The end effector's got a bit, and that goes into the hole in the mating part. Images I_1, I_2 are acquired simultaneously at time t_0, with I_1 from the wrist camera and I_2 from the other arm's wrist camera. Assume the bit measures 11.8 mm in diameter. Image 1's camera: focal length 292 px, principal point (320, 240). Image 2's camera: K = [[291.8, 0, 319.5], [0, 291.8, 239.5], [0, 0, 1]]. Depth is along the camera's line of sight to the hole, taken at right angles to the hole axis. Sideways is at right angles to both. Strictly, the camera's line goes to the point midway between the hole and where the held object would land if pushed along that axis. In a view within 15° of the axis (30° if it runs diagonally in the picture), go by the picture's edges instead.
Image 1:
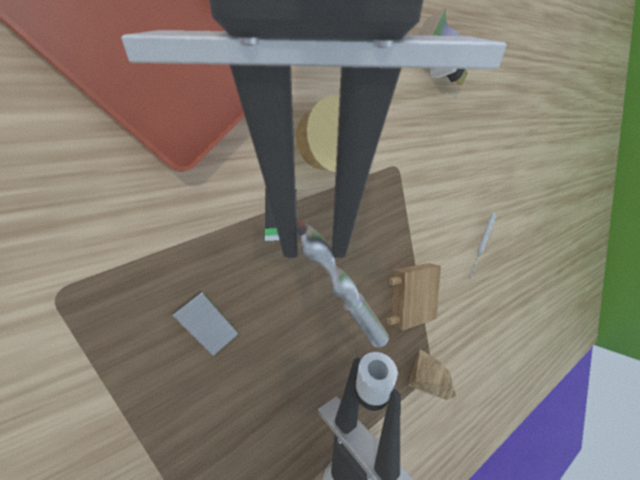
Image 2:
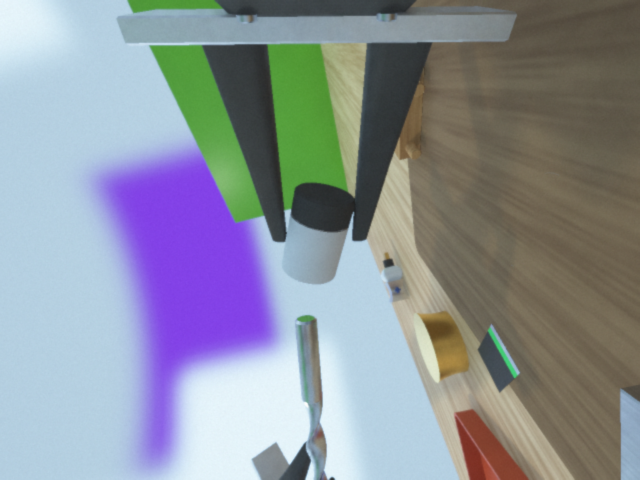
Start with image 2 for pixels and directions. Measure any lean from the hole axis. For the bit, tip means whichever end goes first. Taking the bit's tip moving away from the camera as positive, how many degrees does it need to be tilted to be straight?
-20°
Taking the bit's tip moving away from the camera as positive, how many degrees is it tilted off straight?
20°
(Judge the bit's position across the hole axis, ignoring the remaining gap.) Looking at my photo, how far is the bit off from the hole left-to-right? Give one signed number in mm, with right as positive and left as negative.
+4 mm
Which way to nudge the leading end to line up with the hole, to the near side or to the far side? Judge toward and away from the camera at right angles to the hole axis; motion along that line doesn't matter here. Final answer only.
near side
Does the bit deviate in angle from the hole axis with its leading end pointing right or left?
left
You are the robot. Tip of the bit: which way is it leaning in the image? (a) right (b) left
b
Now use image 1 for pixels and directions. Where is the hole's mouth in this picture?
(378, 369)
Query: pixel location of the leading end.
(379, 339)
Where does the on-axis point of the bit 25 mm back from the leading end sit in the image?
(365, 318)
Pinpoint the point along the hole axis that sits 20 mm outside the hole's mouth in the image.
(381, 354)
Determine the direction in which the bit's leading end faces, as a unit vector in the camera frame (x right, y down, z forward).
[0.45, 0.66, 0.59]
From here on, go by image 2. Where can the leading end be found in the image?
(305, 318)
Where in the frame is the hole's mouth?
(308, 268)
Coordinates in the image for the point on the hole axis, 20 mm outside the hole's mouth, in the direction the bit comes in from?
(301, 300)
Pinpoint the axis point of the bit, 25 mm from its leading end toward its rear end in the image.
(309, 363)
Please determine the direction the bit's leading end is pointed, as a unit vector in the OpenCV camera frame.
[-0.07, -0.99, -0.11]
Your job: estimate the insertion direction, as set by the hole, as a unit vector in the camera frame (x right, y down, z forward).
[0.21, -0.87, -0.45]
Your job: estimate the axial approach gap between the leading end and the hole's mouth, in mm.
32
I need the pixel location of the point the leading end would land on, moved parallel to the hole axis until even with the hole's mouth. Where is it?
(317, 268)
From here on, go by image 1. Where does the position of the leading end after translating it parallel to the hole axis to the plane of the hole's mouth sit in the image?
(374, 363)
